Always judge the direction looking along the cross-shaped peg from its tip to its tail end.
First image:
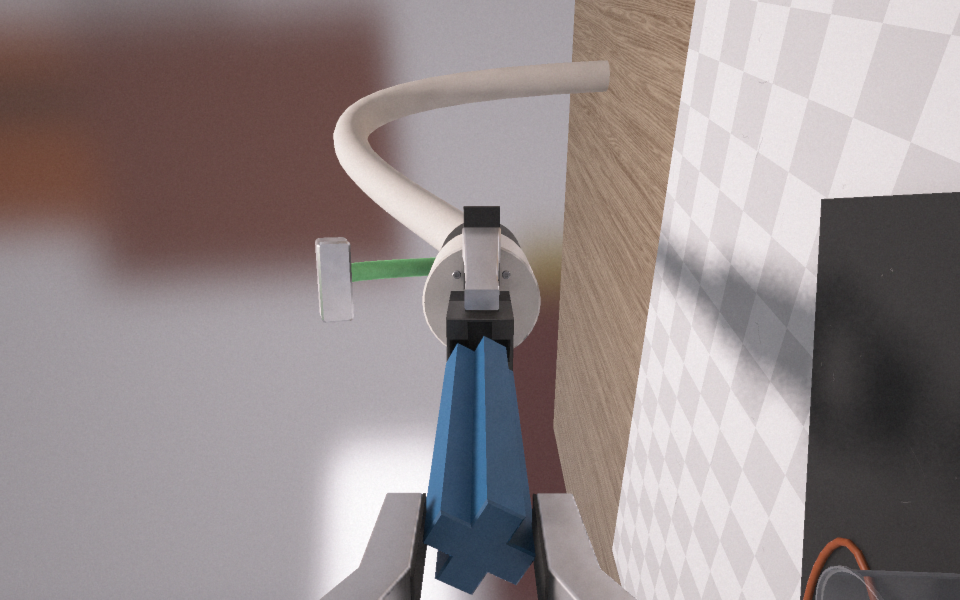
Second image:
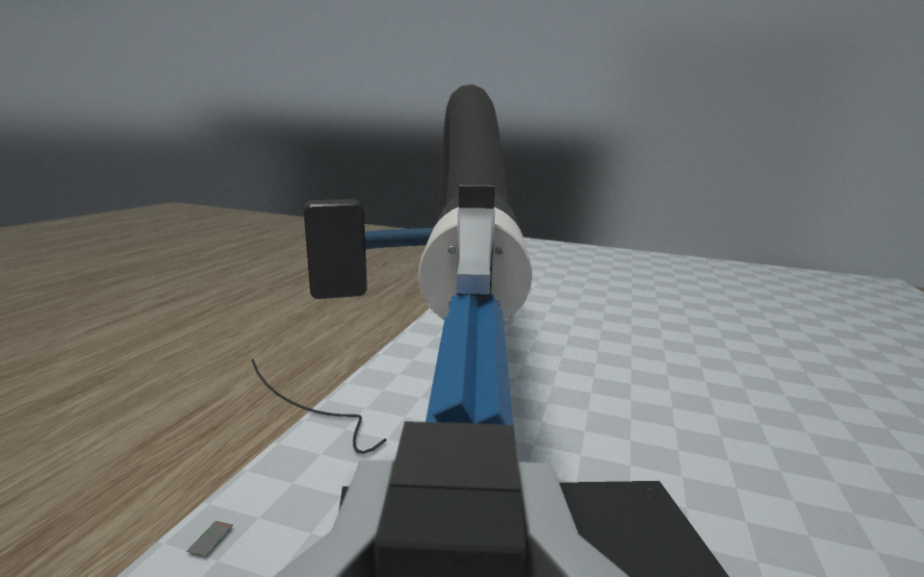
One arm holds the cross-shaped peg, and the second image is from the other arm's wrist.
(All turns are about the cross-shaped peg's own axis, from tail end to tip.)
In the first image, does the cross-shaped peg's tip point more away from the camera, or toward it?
away

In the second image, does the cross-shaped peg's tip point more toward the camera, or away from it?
toward

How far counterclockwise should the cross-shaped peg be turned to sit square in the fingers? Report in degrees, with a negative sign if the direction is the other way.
-29

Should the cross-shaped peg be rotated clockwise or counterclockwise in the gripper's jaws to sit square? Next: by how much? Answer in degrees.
29° clockwise
